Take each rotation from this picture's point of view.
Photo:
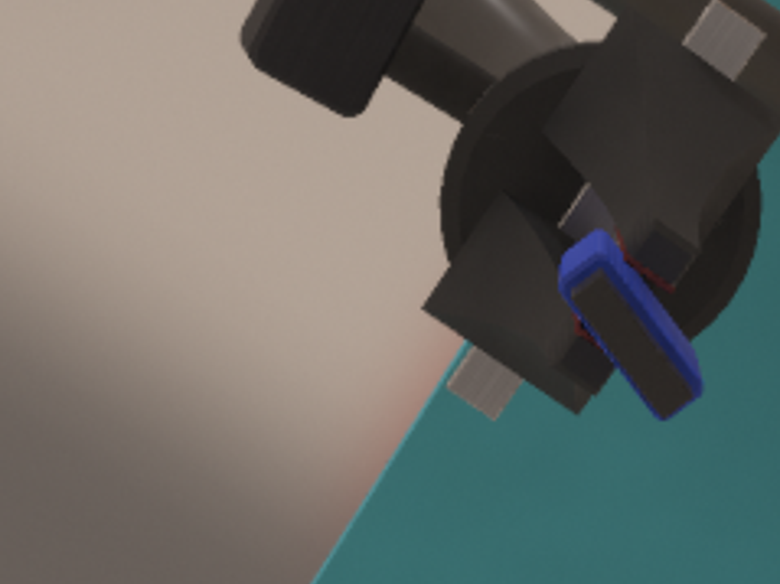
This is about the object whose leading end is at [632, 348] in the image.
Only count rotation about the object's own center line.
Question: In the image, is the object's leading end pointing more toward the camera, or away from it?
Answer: Toward
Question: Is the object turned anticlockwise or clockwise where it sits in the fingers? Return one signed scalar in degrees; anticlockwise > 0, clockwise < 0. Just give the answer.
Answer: -18
